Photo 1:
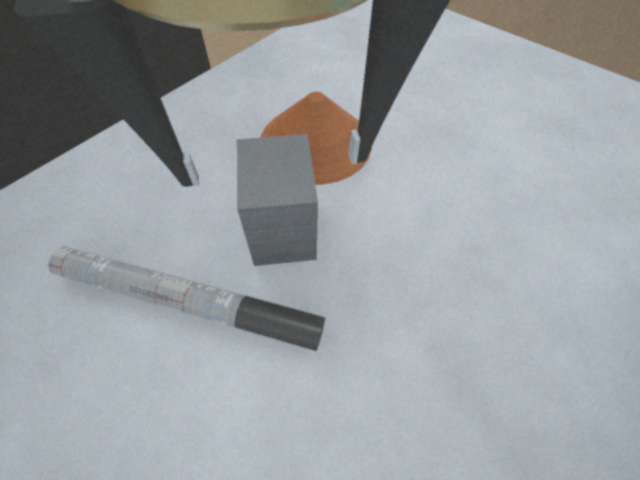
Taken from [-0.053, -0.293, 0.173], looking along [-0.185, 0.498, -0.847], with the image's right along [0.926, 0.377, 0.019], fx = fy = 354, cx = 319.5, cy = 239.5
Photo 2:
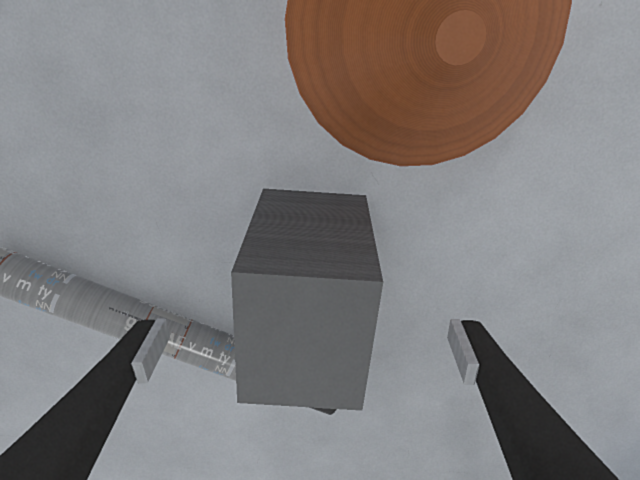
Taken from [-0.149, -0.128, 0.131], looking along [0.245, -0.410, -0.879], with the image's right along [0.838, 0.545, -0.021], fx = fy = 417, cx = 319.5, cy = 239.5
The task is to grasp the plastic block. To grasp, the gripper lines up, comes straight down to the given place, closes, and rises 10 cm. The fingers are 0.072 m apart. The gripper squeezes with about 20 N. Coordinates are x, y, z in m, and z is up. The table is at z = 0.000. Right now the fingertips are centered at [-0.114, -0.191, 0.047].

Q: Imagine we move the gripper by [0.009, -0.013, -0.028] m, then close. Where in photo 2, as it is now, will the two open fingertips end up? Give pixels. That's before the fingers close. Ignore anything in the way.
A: [205, 308] and [421, 308]

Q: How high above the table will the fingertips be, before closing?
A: 0.019 m

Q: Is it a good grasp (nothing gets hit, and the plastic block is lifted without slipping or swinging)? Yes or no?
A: Yes

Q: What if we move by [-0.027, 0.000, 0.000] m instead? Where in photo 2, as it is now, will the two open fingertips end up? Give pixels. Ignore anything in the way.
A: [65, 278] and [361, 278]

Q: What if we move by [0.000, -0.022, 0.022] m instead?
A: [100, 447] and [407, 450]
